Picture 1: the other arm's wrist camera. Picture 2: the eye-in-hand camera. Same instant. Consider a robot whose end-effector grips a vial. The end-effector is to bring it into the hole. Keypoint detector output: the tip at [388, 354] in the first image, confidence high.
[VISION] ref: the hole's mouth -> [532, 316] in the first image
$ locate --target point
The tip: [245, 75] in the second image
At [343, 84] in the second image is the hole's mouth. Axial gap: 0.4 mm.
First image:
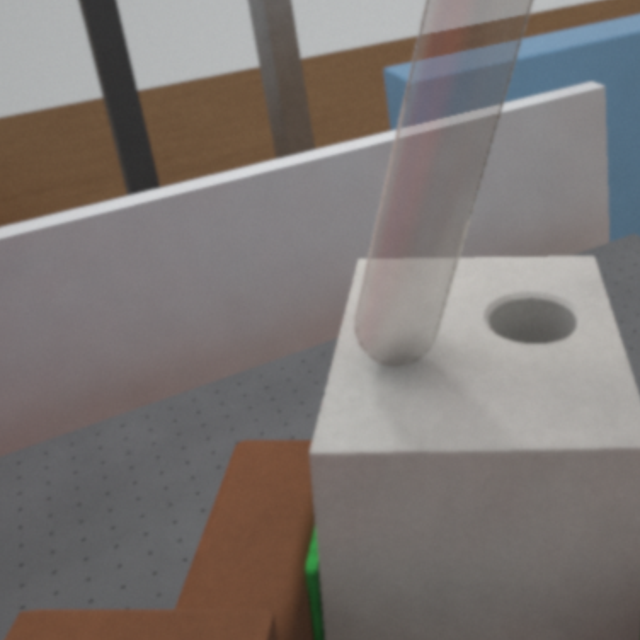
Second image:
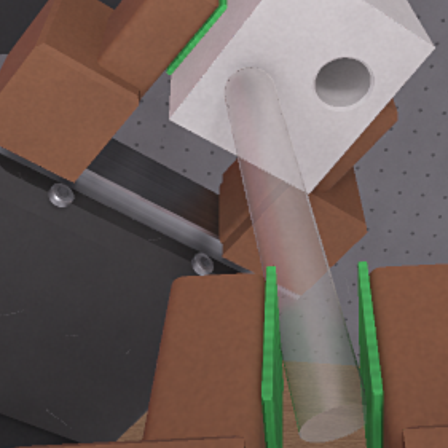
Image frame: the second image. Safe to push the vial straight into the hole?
No. Tilt the vial's back end 4° to the left and 15° toward the viewer, pivoting on its tip. Shift the vial 15.9 mm to the right and 6.5 mm away from the viewer. Then push it straight in.
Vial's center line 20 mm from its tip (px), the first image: [430, 190]
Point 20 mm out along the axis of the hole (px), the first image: [536, 148]
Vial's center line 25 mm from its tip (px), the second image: [276, 195]
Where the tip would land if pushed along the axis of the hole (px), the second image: [245, 74]
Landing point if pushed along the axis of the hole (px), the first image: [389, 357]
